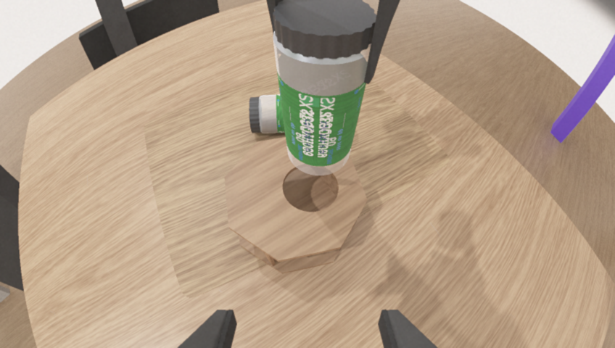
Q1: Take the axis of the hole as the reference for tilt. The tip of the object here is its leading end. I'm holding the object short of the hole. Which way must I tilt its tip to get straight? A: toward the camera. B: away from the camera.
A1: A
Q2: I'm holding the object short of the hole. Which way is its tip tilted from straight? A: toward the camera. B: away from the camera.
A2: B
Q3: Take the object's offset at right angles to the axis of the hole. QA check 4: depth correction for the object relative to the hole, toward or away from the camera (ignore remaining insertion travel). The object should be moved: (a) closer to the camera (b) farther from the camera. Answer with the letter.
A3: a
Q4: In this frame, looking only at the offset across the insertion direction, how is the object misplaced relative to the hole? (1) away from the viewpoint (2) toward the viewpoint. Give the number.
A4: 1
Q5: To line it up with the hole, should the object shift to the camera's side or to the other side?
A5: the camera's side
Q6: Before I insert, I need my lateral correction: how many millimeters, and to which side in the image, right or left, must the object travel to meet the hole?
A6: 3.7 mm, left
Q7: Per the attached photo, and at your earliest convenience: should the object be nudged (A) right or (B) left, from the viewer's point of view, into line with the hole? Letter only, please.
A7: B
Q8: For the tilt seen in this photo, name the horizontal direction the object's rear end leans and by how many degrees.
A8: Left, 2°
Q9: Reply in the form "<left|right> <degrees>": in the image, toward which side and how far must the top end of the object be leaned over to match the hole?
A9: right 2
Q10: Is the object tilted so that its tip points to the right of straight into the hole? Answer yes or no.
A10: yes
